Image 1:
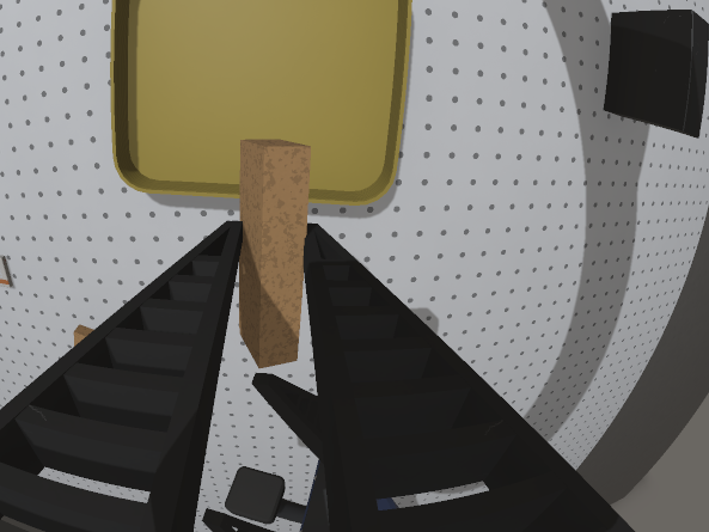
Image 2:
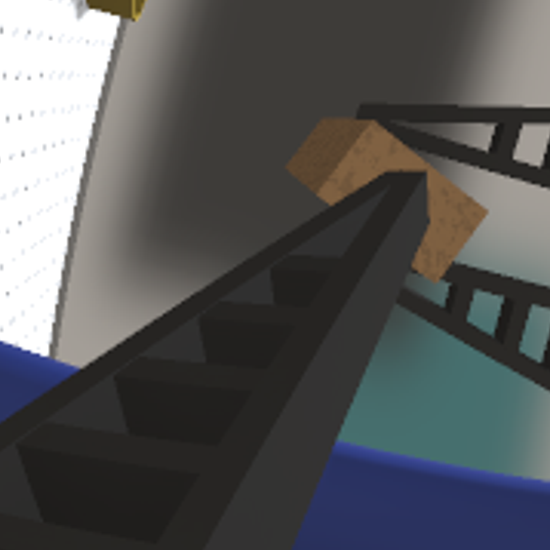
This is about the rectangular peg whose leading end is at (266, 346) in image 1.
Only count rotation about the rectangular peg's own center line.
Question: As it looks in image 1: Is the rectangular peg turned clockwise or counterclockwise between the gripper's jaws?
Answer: Counterclockwise
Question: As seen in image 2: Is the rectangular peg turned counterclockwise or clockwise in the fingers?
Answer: Clockwise
